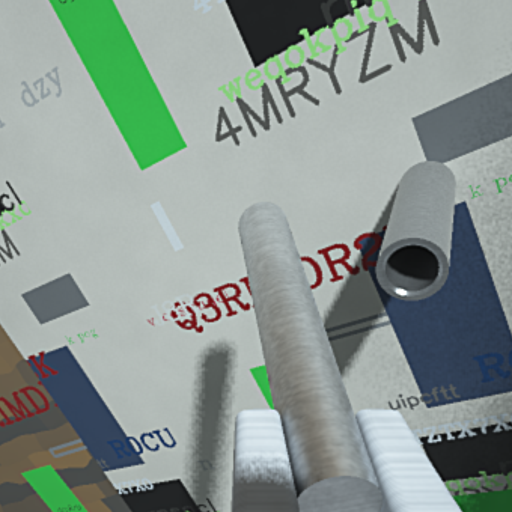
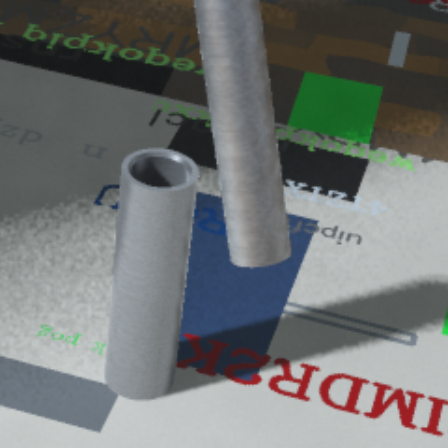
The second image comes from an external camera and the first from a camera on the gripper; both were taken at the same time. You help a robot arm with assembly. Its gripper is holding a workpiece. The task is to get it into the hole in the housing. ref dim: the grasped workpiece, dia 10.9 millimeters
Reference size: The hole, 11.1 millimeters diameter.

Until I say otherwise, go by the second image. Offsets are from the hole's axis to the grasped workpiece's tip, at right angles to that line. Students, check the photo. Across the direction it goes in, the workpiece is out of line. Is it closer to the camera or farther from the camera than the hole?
Closer

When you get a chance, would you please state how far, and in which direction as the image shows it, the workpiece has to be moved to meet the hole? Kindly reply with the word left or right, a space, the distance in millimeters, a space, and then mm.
left 20.5 mm

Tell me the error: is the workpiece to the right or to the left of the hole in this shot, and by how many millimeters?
To the right, 20.5 millimeters

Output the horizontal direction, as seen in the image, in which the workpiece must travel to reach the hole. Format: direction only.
left

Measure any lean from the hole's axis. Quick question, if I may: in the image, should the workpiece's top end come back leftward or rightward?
It should come back 15° rightward.

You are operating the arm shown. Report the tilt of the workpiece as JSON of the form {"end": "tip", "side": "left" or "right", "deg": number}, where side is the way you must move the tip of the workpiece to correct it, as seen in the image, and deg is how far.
{"end": "tip", "side": "left", "deg": 15}

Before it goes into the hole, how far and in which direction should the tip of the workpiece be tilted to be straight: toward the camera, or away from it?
16° away from the camera

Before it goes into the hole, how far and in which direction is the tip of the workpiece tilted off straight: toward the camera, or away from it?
16° toward the camera
